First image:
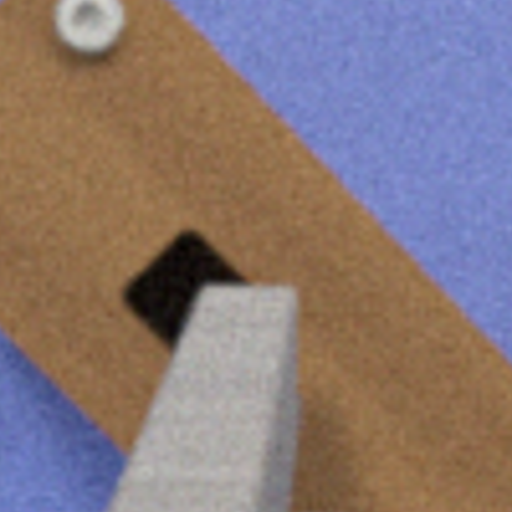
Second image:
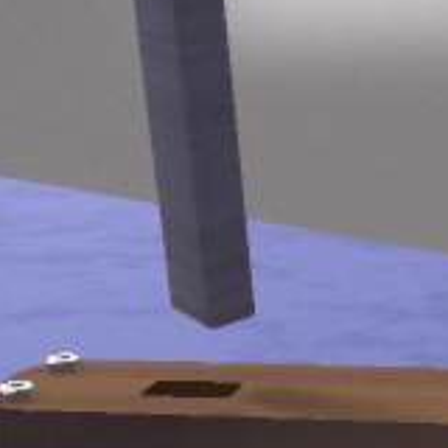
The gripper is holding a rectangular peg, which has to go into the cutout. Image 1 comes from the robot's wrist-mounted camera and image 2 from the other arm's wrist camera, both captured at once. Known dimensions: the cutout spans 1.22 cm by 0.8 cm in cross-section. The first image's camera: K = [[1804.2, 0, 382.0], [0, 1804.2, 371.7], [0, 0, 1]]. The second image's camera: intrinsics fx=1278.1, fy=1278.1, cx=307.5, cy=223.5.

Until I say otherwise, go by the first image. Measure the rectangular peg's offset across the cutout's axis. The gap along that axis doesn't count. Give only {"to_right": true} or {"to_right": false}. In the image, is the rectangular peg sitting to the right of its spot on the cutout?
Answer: {"to_right": true}
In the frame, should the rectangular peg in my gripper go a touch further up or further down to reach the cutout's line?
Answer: up
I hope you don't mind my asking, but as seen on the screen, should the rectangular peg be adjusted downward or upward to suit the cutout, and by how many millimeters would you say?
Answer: Upward, 3 mm
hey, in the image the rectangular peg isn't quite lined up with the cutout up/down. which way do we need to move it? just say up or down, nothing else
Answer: up
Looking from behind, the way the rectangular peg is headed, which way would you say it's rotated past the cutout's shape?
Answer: Clockwise.
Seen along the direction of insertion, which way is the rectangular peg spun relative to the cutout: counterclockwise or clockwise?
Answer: It's spun clockwise.
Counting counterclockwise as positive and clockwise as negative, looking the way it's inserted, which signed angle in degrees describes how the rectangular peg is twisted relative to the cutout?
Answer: -43°
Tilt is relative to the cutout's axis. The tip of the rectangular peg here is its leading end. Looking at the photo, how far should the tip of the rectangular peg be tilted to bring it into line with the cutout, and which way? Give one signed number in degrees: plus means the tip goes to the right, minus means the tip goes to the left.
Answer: -9°
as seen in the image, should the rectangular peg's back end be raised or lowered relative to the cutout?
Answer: it should be raised.
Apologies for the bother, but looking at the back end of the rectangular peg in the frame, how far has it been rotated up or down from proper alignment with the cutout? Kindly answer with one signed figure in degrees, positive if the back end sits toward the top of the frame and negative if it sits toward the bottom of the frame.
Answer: -9°
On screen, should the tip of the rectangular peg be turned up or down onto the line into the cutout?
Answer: down
